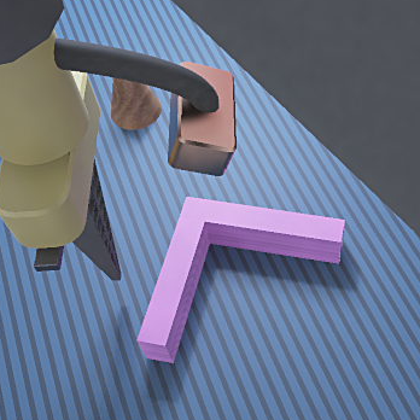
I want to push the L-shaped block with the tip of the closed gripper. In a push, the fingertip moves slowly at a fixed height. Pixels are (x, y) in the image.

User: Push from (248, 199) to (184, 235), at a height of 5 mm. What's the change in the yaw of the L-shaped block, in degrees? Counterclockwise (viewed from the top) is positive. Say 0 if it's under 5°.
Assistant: 16
